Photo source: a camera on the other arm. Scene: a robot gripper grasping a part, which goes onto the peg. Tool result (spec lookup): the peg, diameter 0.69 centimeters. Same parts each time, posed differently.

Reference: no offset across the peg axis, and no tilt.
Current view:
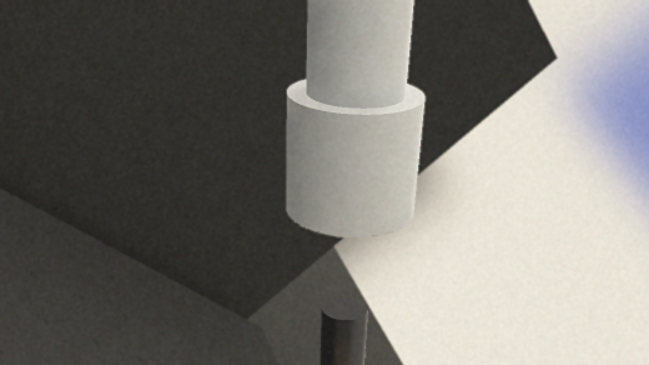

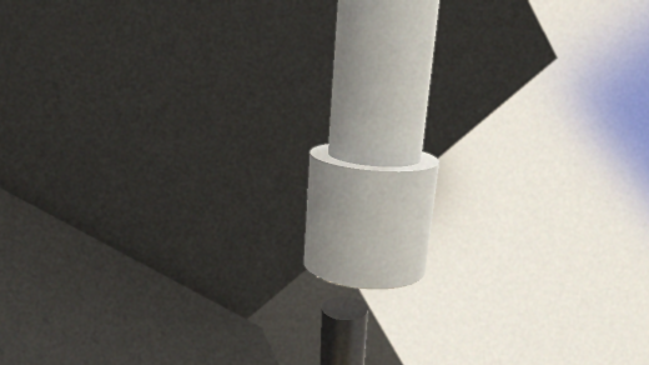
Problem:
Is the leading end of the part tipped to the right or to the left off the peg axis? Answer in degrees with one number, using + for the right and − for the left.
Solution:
-1.5

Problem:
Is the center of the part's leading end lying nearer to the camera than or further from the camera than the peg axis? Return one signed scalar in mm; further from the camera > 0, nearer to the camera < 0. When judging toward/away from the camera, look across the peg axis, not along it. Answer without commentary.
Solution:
+0.4

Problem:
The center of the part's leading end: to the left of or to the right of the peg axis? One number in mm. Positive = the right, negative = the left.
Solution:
+2.5

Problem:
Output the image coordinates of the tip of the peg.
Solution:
(344, 308)

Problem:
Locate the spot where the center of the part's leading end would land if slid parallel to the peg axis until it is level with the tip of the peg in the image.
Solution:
(361, 307)

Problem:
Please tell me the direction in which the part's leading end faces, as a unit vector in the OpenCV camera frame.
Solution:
[-0.07, 0.91, 0.42]

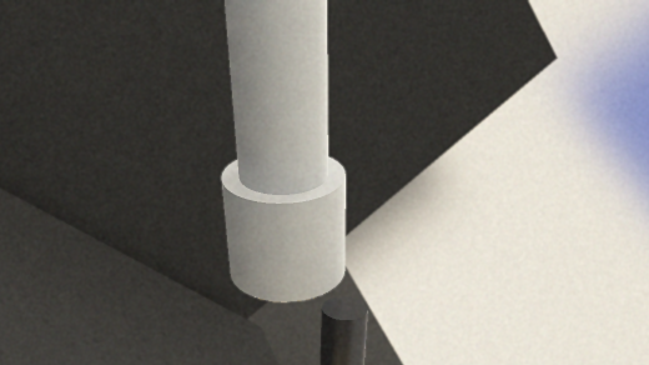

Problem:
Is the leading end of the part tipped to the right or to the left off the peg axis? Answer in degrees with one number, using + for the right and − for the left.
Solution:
+2.3

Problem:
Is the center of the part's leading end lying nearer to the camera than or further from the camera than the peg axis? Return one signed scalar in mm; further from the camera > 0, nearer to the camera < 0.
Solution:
+6.7

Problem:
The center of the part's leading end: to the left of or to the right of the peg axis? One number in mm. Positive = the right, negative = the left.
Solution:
-8.8

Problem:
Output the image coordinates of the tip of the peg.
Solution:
(344, 308)

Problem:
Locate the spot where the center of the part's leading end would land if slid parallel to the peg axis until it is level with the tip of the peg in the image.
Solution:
(287, 284)

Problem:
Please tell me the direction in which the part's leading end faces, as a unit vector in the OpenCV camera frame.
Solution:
[0.01, 0.80, 0.60]

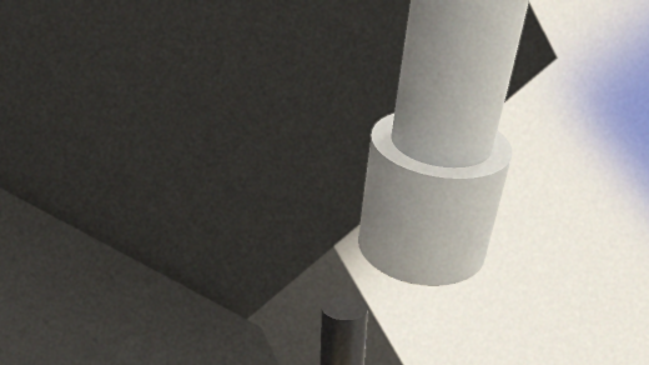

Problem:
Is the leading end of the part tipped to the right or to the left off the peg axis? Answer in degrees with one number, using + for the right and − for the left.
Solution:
-3.5

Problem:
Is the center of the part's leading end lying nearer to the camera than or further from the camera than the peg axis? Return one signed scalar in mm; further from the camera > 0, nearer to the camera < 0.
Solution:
-2.1

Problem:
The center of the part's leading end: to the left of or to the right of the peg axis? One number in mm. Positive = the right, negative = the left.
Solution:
+10.2

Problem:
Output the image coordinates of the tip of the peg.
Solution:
(344, 308)

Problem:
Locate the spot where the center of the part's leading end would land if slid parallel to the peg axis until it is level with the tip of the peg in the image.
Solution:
(413, 320)

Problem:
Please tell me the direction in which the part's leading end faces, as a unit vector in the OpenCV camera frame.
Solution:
[-0.08, 0.74, 0.67]

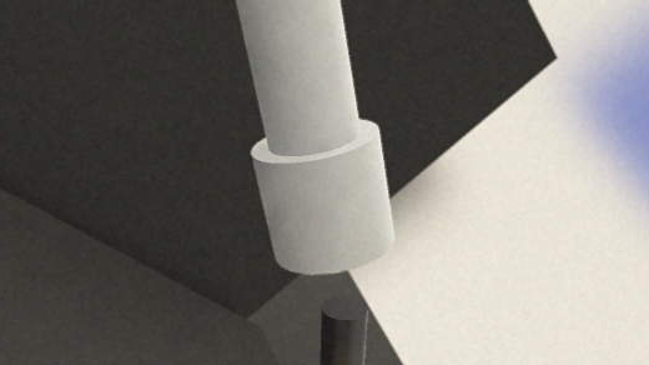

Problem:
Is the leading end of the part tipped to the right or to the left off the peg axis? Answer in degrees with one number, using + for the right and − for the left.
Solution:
+12.0

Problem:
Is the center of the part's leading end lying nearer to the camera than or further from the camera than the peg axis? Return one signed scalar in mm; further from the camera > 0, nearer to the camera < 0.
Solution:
+2.6

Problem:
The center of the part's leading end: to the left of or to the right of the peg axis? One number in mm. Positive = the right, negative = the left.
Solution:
-1.9

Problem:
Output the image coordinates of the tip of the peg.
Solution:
(344, 308)

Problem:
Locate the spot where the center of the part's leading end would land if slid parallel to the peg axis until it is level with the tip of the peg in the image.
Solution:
(332, 298)

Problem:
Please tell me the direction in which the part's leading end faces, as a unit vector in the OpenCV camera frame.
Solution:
[0.18, 0.85, 0.50]

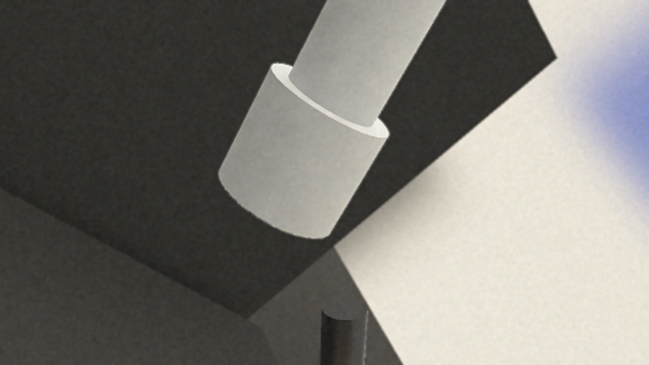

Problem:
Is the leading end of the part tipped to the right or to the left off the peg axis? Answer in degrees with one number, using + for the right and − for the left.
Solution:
-27.3

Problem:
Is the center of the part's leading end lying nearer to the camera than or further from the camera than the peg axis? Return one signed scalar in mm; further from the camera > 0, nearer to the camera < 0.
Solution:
+2.0

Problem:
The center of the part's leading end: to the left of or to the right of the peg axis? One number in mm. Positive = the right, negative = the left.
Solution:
-10.4

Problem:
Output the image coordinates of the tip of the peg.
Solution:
(344, 308)

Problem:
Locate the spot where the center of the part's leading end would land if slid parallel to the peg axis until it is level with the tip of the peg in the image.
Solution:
(275, 299)

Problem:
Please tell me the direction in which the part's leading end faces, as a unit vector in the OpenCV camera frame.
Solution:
[-0.49, 0.75, 0.44]

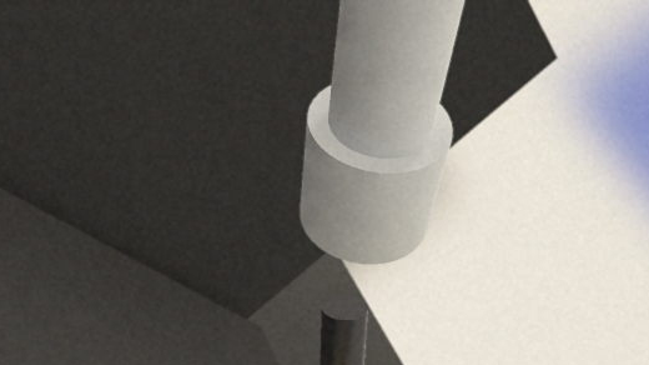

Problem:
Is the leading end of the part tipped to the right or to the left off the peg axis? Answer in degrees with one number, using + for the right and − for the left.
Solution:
-4.3

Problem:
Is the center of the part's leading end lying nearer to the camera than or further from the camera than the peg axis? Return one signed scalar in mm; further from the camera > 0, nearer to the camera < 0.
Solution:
-1.4

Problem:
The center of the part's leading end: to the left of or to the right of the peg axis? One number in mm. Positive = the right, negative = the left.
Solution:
+2.0

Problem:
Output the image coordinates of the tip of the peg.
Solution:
(344, 308)

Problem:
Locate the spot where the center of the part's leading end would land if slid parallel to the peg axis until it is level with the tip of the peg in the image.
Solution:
(357, 313)

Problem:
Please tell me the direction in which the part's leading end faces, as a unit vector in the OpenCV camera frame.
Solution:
[-0.09, 0.58, 0.81]

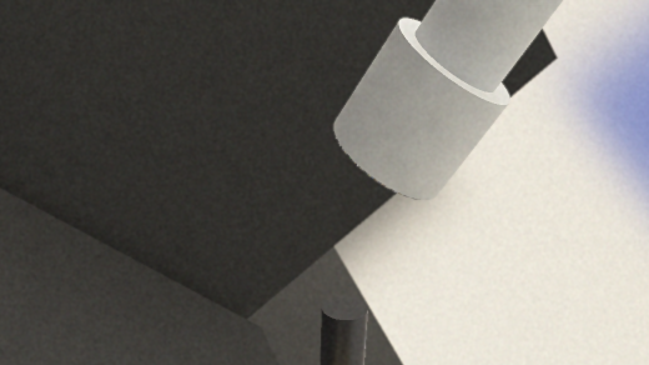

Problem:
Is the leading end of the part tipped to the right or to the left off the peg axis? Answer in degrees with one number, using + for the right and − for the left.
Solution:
-29.4

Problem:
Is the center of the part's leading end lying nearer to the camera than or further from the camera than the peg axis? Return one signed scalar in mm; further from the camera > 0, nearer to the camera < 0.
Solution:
+5.5

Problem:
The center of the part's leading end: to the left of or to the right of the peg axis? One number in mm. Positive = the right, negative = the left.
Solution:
+4.6

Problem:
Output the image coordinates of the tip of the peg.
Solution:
(344, 308)

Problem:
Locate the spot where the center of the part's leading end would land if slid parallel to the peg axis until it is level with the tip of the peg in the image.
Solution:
(376, 291)

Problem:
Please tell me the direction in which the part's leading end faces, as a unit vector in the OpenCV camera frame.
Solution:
[-0.51, 0.65, 0.56]
